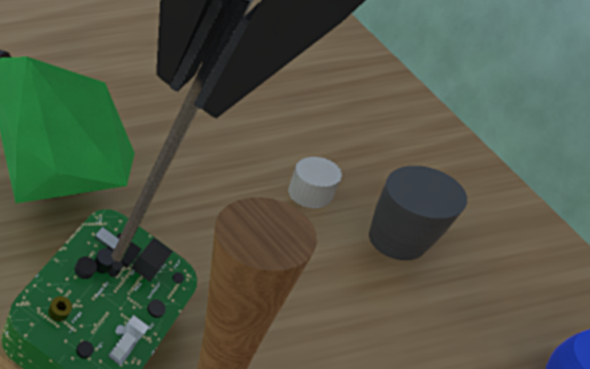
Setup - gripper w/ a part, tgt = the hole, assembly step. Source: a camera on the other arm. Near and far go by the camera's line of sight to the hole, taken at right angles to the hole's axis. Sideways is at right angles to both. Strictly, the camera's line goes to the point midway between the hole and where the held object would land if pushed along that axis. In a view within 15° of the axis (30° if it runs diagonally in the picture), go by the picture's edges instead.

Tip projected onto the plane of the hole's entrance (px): (83, 313)
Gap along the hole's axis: 37 mm
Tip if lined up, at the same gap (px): (90, 247)

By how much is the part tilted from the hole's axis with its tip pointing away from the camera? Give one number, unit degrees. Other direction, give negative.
-1
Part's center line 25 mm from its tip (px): (144, 200)

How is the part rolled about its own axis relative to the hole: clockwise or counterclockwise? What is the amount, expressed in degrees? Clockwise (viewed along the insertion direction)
Unclear from this view: somewhere between 32° clockwise and 3° counterclockwise. I'd look again from closer, or from another side.
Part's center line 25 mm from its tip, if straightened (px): (148, 203)
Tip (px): (117, 257)
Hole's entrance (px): (61, 305)

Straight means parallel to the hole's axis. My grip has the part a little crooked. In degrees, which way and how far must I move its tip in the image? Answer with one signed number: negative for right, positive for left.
3°

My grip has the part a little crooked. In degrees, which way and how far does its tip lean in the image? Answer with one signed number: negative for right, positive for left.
-3°
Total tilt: 3°
